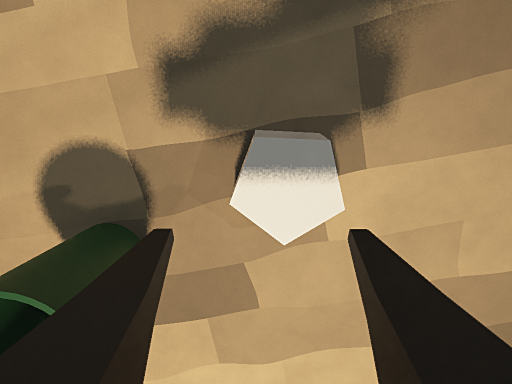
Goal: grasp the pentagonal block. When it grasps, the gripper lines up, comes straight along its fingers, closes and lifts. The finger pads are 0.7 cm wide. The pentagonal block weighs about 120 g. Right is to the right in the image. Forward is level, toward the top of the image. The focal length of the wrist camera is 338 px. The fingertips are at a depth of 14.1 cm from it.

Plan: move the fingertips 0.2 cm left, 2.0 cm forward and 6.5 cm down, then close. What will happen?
The fingers miss it, and close on air.

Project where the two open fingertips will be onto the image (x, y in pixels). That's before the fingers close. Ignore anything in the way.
(194, 157) and (319, 157)

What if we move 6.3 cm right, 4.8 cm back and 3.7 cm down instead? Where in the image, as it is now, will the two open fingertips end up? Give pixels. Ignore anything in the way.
(307, 286) and (438, 286)

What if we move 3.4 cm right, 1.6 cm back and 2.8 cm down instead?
(254, 240) and (399, 240)

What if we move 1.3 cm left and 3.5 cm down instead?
(165, 206) and (306, 206)

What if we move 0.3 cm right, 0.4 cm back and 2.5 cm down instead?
(192, 220) and (340, 221)

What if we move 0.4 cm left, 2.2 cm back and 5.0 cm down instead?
(190, 233) and (317, 234)

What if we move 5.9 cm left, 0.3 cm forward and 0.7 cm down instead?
(43, 219) and (209, 220)

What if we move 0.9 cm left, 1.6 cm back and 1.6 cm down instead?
(165, 250) and (318, 250)
